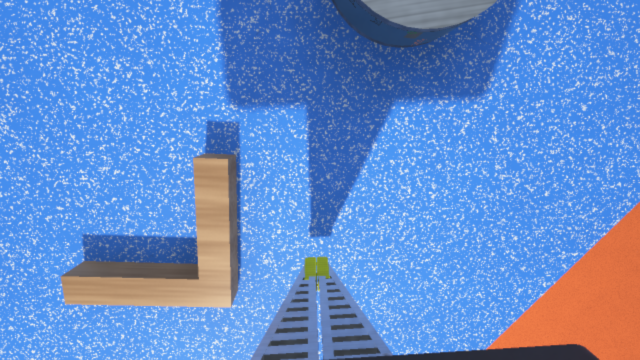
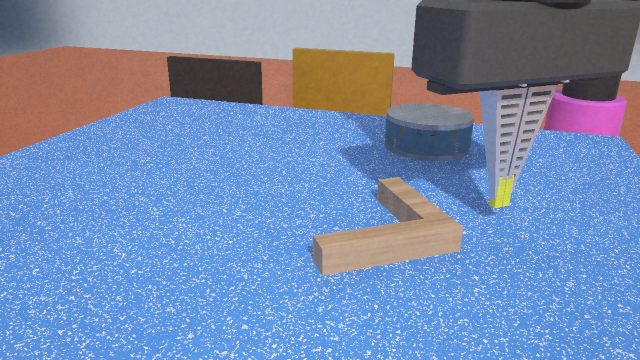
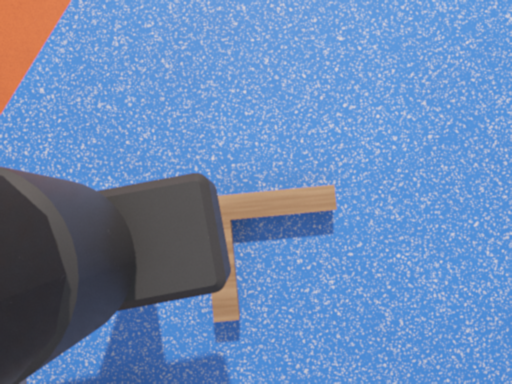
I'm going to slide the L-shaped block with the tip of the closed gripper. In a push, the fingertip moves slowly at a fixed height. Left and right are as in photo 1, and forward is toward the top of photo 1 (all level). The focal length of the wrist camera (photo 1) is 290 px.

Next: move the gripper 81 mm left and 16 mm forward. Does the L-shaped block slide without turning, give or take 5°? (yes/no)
no

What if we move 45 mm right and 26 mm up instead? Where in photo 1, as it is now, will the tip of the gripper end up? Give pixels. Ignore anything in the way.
(408, 286)

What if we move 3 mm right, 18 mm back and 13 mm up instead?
(322, 304)

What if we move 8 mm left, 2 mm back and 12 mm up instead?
(302, 277)
